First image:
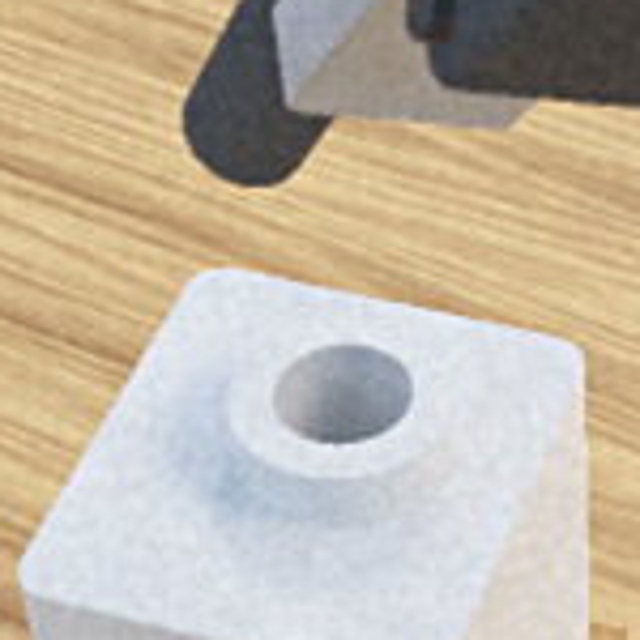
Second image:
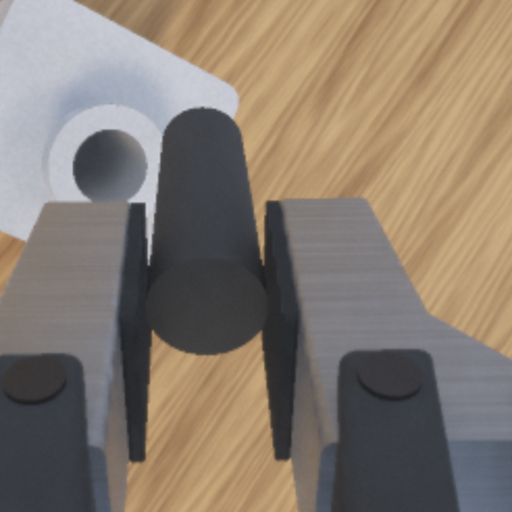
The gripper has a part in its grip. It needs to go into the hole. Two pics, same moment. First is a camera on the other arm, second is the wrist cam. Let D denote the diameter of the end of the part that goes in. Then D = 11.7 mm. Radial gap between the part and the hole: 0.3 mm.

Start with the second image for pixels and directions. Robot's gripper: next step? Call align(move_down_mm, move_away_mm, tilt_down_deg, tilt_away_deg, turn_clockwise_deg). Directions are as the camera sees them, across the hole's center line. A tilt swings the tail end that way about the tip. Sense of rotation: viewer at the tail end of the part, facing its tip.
align(7.7, -4.4, -28, 9, 0)
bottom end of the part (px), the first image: (244, 131)
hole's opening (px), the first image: (343, 393)
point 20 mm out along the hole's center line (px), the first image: (325, 220)
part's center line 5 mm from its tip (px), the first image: (264, 98)
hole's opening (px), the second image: (110, 167)
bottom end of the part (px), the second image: (202, 143)
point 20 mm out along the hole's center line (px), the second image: (144, 183)
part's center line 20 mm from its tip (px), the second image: (204, 225)
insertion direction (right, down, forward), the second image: [-0.32, -0.13, 0.94]
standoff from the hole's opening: 24.8 mm
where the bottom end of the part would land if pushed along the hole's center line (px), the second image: (150, 131)
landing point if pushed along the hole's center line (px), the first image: (271, 347)
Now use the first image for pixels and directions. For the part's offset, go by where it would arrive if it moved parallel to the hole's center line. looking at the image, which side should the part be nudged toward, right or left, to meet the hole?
right
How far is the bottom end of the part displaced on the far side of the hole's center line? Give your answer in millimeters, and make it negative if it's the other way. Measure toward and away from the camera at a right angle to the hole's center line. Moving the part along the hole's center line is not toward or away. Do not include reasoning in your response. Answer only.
6.8
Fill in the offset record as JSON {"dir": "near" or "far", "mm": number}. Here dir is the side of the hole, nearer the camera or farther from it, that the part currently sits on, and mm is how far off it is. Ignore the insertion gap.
{"dir": "far", "mm": 6.8}
